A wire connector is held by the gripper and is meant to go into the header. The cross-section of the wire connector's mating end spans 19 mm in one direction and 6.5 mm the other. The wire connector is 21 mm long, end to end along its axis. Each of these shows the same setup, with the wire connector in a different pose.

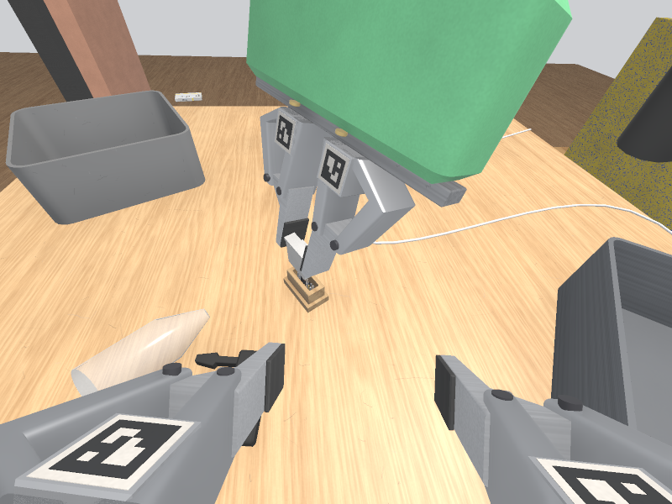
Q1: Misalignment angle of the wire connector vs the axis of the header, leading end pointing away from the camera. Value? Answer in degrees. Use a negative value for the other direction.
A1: 1.5

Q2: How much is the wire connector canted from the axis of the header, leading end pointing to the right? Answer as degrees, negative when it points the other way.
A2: 1.5

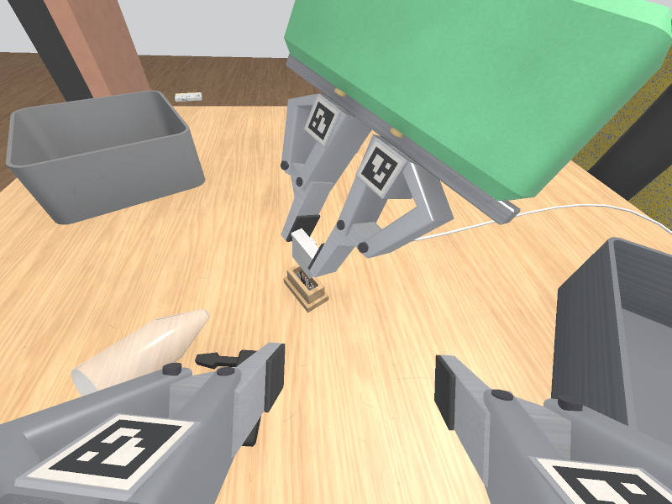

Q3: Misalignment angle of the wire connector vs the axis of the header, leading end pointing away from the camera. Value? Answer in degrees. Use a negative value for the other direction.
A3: 6.0

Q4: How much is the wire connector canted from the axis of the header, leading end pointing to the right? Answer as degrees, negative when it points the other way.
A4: -3.5
